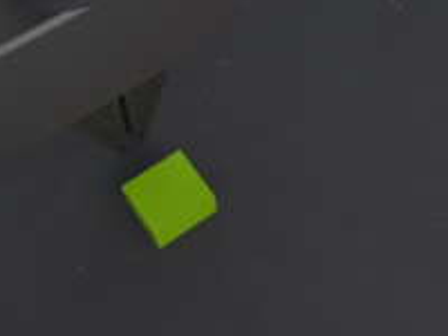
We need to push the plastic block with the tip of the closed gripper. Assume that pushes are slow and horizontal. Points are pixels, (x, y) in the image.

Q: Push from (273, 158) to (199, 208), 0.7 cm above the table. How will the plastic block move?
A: It slides, and turns clockwise by about 25° (seen from above).
